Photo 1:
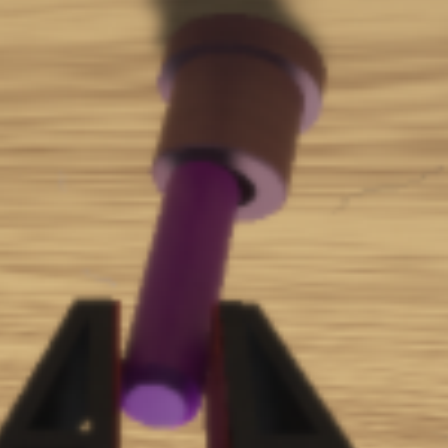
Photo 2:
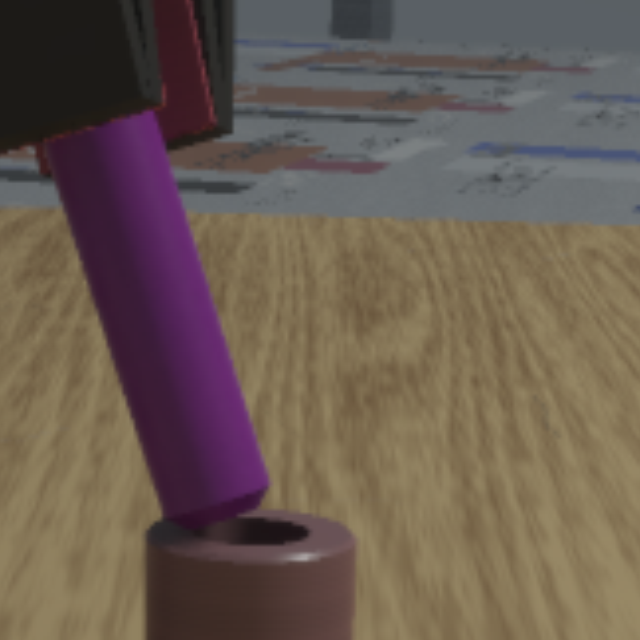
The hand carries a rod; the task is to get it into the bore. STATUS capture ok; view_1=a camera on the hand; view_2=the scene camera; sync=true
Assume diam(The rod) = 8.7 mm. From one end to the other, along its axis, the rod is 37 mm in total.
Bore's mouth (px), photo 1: (218, 186)
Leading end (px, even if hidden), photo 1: (203, 184)
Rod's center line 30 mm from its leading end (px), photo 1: (166, 356)
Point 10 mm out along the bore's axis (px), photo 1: (202, 257)
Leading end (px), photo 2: (222, 518)
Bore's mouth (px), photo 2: (250, 531)
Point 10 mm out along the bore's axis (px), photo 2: (252, 402)
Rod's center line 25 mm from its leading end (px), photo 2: (120, 198)
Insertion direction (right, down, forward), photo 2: [-0.03, 0.94, 0.35]
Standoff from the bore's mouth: 1.2 mm
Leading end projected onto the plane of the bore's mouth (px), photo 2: (222, 533)
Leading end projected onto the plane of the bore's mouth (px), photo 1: (205, 176)
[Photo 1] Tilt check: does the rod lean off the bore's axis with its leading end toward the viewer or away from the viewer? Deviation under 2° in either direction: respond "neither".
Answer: Away
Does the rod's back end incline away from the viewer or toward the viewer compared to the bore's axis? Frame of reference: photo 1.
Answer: Toward
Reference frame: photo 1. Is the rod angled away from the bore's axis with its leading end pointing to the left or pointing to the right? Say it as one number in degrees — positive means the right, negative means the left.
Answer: -1
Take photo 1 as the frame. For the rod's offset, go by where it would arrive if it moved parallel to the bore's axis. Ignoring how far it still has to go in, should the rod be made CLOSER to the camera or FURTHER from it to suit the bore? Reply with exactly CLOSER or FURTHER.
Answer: FURTHER
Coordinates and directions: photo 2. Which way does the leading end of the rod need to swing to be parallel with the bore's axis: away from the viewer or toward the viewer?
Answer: Away
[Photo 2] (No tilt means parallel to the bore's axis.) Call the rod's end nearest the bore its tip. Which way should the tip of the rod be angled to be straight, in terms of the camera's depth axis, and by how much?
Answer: Away from the camera, 9°
